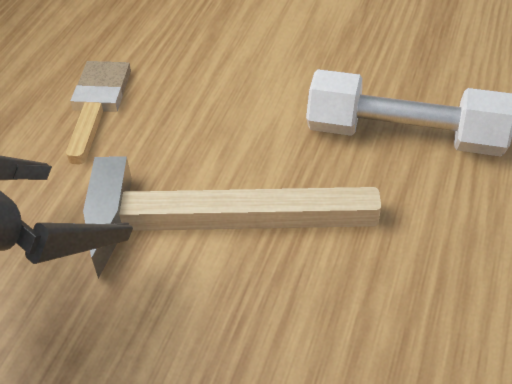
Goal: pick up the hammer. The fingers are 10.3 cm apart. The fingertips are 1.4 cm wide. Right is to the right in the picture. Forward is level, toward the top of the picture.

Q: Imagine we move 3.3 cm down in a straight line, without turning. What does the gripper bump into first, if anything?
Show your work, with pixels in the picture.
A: Path of the gripper's tip: [86, 200] to [93, 224]
Height above the table: 4.3 cm to 1.0 cm
Nothing is in the way.
Answer: Nothing
